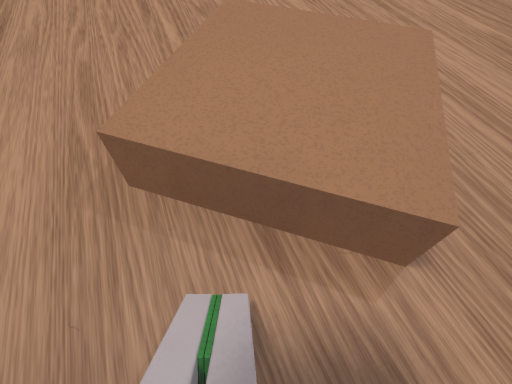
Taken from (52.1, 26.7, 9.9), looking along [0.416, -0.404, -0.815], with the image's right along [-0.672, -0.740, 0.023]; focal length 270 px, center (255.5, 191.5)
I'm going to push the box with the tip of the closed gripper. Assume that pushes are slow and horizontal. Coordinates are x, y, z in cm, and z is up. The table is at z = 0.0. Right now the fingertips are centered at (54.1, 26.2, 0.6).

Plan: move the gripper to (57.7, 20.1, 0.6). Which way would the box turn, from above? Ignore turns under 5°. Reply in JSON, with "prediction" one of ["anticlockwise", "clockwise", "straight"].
{"prediction": "straight"}
